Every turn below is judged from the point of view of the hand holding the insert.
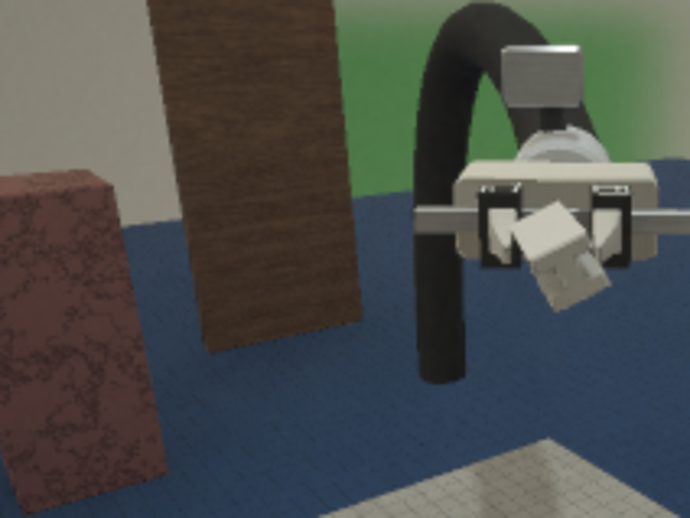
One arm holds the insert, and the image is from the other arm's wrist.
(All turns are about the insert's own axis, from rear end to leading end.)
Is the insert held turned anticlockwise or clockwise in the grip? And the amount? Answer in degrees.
25° clockwise
